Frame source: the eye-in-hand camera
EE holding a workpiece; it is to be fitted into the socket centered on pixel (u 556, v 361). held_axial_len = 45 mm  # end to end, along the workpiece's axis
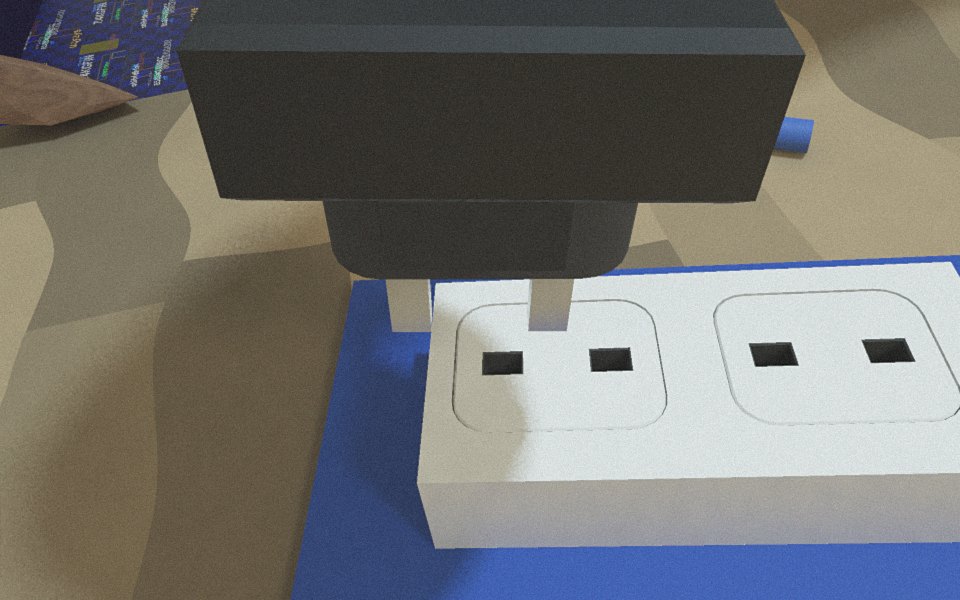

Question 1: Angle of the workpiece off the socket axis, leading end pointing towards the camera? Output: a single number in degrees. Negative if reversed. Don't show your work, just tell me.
-3
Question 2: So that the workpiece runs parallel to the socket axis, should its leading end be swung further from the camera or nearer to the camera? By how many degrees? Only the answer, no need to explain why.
3° nearer
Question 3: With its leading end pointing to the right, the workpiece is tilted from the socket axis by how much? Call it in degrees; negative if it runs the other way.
-5
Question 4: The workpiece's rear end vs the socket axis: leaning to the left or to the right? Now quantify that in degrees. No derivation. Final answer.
5° right
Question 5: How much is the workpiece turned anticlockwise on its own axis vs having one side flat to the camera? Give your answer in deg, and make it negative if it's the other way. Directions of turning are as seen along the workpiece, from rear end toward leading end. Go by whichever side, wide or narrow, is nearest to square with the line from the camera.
1
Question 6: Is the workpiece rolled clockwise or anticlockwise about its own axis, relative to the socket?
anticlockwise
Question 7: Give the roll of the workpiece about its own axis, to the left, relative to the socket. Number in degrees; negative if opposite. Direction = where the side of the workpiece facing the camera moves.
-2
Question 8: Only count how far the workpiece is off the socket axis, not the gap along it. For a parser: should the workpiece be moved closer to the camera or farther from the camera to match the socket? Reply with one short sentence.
It should be moved farther from the camera.
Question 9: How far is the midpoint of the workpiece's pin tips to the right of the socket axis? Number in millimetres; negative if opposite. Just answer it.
-13.4
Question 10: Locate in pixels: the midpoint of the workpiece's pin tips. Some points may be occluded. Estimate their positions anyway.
(479,324)
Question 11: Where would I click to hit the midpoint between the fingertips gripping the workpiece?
(475,168)
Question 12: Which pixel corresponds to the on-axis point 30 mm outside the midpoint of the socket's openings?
(553,254)
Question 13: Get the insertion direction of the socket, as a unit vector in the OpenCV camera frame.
[0.09, 0.69, 0.72]
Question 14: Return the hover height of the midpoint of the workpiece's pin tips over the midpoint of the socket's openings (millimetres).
29.7
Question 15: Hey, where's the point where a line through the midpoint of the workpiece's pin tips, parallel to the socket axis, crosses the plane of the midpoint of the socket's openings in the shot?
(493,427)
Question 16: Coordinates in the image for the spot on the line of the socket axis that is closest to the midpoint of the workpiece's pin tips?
(553,255)
